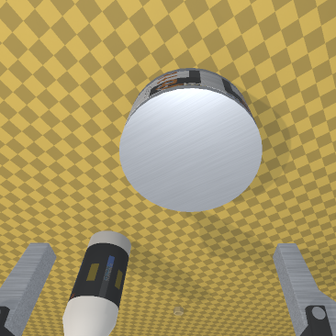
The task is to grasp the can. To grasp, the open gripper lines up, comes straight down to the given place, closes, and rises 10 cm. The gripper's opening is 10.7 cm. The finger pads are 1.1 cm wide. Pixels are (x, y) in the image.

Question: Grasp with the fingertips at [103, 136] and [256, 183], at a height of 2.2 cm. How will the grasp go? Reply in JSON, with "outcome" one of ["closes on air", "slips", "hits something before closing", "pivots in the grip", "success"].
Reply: {"outcome": "success"}
